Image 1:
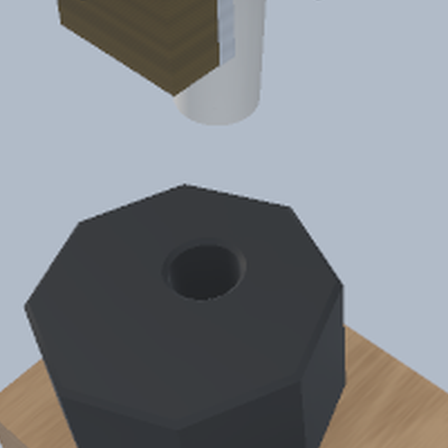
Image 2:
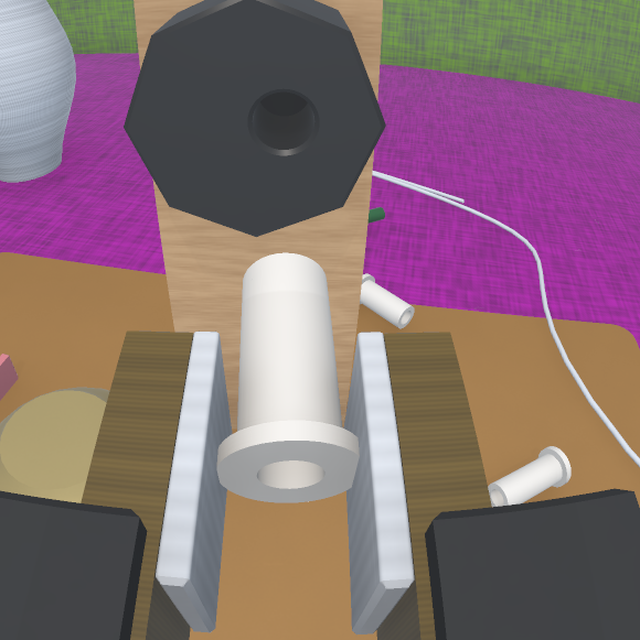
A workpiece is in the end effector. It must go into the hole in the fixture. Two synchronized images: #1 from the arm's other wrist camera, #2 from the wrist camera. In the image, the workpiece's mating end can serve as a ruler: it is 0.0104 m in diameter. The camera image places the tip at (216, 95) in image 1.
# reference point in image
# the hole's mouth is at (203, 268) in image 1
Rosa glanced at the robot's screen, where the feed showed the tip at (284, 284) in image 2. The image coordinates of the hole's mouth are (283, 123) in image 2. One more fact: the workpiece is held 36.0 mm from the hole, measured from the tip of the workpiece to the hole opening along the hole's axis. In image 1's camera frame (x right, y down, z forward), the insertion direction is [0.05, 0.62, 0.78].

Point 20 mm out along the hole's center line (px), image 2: (282, 172)
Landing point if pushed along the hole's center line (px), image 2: (285, 162)
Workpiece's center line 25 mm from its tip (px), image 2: (290, 469)
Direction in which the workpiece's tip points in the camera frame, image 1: [-0.07, 0.57, 0.82]
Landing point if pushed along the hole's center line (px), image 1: (242, 291)

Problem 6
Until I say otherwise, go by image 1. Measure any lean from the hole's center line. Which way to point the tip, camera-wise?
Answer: Toward the camera.

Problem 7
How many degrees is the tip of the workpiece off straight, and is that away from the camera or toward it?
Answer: 5°, away from the camera

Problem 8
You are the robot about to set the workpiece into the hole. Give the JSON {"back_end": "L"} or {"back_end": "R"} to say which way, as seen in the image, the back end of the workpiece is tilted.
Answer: {"back_end": "R"}

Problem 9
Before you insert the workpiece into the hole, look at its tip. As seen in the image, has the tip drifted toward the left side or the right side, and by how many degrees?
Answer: The left side, 6 degrees
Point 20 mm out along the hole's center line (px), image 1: (187, 168)

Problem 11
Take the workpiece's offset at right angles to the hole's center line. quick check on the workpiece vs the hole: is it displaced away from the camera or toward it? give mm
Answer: toward the camera, 6 mm

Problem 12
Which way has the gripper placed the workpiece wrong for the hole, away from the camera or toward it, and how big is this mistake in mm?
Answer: Toward the camera, 6 mm.
